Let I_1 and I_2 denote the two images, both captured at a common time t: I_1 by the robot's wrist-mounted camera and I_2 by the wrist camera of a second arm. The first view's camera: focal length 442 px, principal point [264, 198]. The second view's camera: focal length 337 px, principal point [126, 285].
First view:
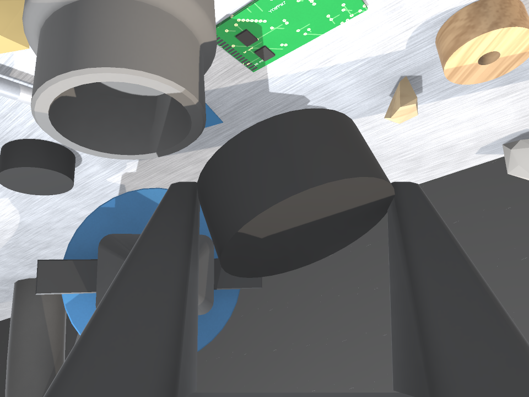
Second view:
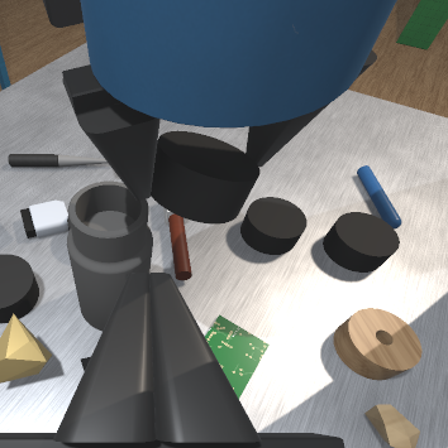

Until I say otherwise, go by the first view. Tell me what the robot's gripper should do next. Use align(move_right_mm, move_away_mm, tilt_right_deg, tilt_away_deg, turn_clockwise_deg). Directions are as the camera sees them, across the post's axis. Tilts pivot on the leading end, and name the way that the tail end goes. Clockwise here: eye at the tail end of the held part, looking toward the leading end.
align(-36.7, -9.1, -14, 9, 0)
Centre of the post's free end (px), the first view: [123, 123]
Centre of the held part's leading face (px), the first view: [279, 169]
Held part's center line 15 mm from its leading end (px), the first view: [302, 218]
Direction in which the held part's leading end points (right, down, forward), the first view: [-0.35, -0.82, 0.46]
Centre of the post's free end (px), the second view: [108, 206]
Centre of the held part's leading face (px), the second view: [192, 195]
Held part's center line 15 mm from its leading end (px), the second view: [205, 163]
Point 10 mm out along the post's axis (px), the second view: [107, 189]
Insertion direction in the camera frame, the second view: [-0.01, 0.55, 0.83]
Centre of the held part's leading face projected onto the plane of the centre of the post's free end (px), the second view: [189, 210]
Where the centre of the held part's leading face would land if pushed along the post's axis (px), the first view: [275, 138]
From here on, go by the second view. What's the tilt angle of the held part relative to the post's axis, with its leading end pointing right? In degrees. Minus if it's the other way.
-11.0
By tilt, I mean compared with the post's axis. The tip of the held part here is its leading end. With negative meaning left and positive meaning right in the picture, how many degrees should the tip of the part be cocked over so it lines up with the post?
11.0°
